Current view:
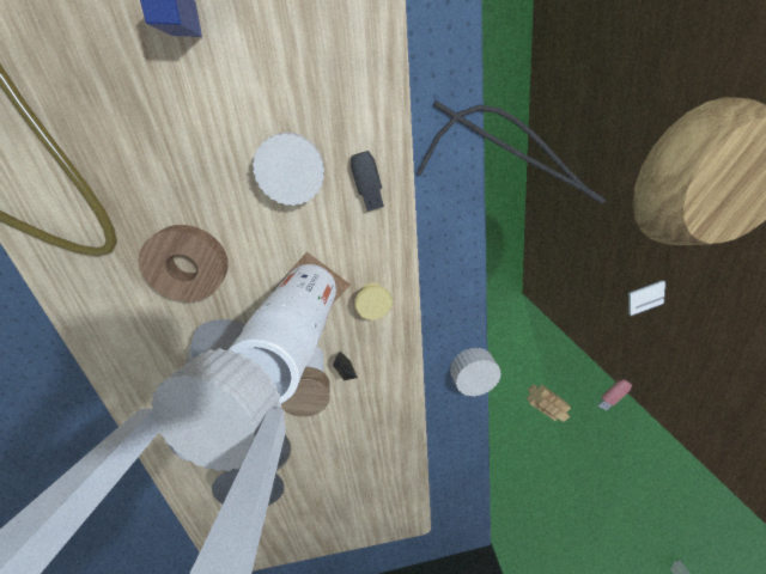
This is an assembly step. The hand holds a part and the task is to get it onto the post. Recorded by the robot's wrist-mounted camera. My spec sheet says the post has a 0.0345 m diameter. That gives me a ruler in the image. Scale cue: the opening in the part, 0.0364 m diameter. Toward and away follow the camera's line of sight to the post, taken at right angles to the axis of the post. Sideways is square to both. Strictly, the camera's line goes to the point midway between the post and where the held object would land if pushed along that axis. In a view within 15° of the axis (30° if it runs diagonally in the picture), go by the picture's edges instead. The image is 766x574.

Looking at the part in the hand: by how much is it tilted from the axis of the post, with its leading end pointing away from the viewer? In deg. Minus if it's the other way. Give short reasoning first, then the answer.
If it were straight, the part would be seen about 42° from end-on
It's seen about 50° from end-on
Its back end leans 50 - 42 = 8° away from the viewer, so its leading end points toward the viewer
So: -8
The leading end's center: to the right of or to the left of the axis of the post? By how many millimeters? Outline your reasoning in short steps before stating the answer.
Leading end at [233, 394], post at [258, 375]
Gap along the axis ≈ 14.5 mm
Pushed straight on, it lands at [247, 373]
Its miss has a component of 11.0 px to the left
Scale that way ≈ 2.33 px/mm
Offset = 11.0 / 2.33 = 4.7 mm
So: Left, 4.7 mm
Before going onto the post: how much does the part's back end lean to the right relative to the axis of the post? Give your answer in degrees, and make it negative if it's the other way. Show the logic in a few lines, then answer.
Leading end at [233, 394]
10 mm back along its center line: [217, 411]
If it were straight, that would be at [222, 411]
The difference has a component of 4.6 px to the left
At about 2.78 px/mm, that's 4.6 / 2.78 = 1.7 mm
Its back end leans asin(1.7 / 10) = 10° that way, so its leading end points to the right
So: -10
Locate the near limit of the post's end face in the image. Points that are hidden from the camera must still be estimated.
[276, 347]
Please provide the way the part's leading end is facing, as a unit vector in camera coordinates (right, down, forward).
[0.20, -0.33, 0.92]
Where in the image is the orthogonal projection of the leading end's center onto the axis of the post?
[246, 396]
